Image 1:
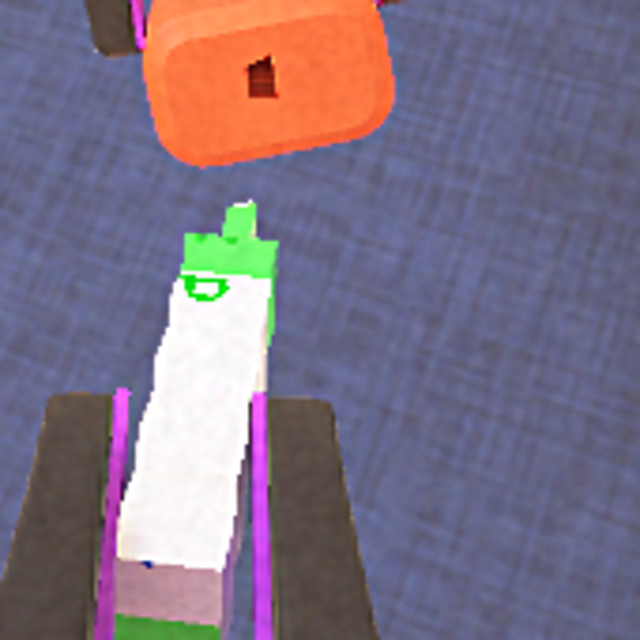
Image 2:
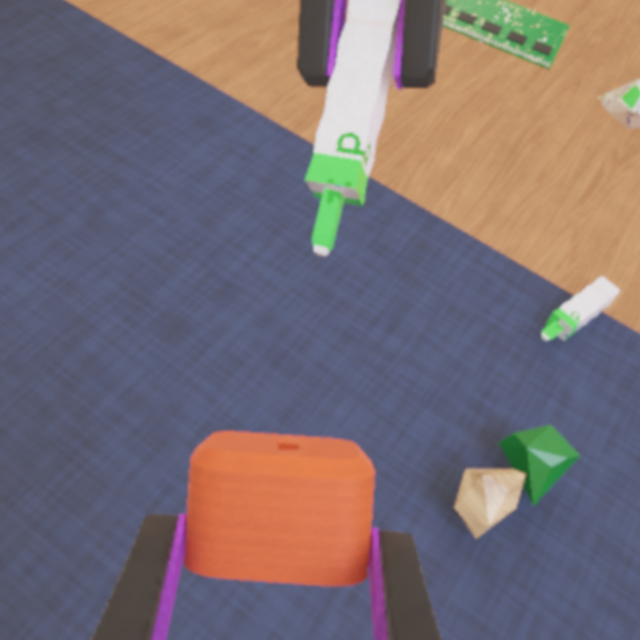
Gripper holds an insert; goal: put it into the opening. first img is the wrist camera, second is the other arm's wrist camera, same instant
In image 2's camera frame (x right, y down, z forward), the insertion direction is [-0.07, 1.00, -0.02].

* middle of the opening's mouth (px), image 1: [261, 80]
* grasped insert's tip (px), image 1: [243, 212]
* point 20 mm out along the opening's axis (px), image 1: [267, 156]
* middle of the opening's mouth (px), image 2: [289, 446]
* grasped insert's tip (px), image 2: [320, 254]
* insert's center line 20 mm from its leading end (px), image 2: [351, 124]
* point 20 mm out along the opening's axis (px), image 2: [298, 303]
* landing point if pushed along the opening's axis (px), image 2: [307, 444]
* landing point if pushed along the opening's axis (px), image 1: [239, 100]

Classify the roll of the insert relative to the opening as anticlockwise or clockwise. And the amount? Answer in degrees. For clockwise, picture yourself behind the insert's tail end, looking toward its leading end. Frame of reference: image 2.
13° clockwise

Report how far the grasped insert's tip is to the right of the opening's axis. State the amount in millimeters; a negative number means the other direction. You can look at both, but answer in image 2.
2.6

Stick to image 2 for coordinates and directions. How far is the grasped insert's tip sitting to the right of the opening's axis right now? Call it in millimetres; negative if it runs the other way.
2.6

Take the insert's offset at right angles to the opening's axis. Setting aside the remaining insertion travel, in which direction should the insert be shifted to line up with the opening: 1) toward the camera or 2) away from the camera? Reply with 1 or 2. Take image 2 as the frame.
1

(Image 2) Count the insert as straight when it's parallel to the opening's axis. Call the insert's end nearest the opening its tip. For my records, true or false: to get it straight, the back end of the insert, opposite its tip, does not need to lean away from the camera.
True

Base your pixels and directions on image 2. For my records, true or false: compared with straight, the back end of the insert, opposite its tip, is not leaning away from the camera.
False

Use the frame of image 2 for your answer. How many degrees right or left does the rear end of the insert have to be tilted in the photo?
10° left.

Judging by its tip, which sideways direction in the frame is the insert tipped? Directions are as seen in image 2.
Left
